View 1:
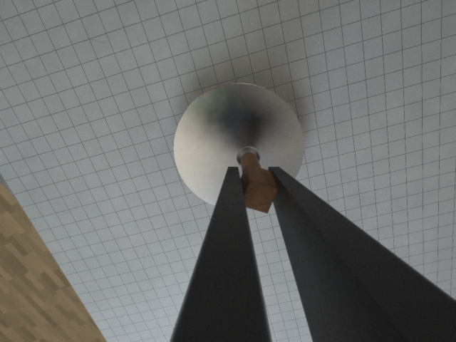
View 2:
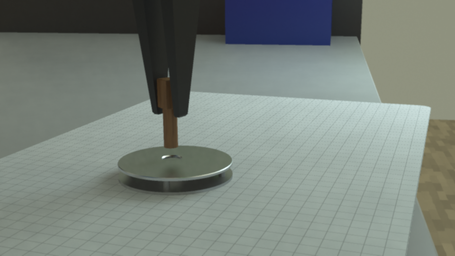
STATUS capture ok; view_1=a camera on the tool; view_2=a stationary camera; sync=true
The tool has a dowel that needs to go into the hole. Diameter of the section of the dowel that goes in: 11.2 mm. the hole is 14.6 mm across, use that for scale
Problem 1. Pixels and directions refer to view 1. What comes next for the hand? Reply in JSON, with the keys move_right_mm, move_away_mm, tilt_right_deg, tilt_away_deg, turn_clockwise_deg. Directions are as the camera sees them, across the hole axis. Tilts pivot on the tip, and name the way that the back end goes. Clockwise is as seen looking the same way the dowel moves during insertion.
{"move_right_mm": 0.0, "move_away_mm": 1.0, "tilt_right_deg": 0, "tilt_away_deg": 0, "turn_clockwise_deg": 0}
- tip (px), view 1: (249, 160)
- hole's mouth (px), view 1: (248, 157)
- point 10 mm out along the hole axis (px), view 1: (249, 162)
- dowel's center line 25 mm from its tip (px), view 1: (252, 174)
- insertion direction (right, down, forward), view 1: [0.01, -0.34, 0.94]
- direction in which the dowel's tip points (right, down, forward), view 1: [0.00, -0.34, 0.94]
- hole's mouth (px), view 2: (171, 157)
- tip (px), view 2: (171, 146)
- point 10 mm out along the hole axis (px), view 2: (171, 145)
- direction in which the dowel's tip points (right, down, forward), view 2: [0.01, 0.97, 0.23]
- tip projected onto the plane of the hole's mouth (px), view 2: (171, 158)
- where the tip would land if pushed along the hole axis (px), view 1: (248, 156)
